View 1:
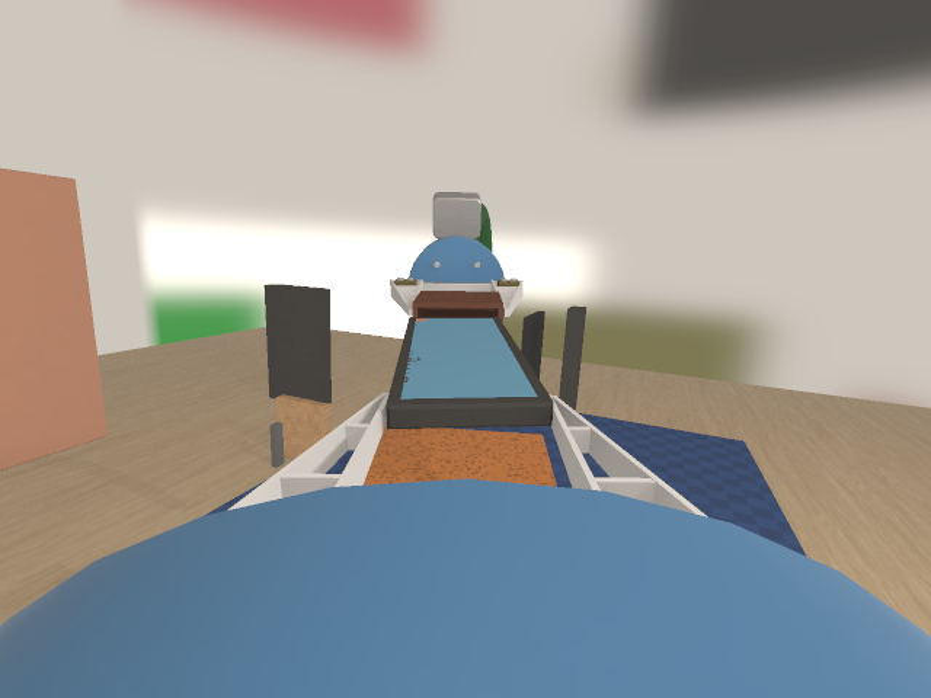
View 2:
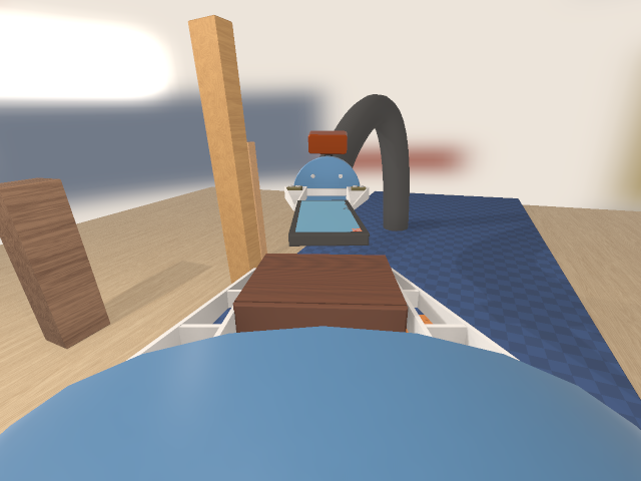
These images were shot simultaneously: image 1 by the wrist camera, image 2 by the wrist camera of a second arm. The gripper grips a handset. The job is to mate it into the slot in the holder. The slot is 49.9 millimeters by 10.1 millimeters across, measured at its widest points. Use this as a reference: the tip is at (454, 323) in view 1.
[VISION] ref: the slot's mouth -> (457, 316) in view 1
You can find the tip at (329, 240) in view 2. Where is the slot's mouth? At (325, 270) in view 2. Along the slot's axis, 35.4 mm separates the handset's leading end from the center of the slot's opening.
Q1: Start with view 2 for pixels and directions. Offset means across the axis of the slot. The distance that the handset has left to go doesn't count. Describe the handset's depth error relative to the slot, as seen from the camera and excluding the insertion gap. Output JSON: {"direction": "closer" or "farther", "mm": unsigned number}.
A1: {"direction": "closer", "mm": 4}
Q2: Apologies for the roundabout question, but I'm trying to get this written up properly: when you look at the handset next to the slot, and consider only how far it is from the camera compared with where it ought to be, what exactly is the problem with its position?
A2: It's too close to the camera
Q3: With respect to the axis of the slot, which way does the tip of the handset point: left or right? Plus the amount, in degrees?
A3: 4° right
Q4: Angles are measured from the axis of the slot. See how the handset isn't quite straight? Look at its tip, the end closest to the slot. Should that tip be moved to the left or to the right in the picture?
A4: Left
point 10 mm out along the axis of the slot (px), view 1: (457, 319)
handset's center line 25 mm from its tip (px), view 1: (456, 334)
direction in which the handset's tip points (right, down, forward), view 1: [-0.07, -0.27, 0.96]
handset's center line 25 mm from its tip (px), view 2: (327, 229)
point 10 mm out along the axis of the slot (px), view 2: (326, 262)
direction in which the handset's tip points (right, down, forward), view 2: [0.03, 0.29, -0.96]
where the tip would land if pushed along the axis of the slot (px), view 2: (327, 262)
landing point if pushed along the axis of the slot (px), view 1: (456, 310)
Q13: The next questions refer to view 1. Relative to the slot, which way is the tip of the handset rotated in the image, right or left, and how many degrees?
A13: Left, 4 degrees
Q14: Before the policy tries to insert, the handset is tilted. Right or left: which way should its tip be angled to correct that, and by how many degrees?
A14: Right, 4 degrees
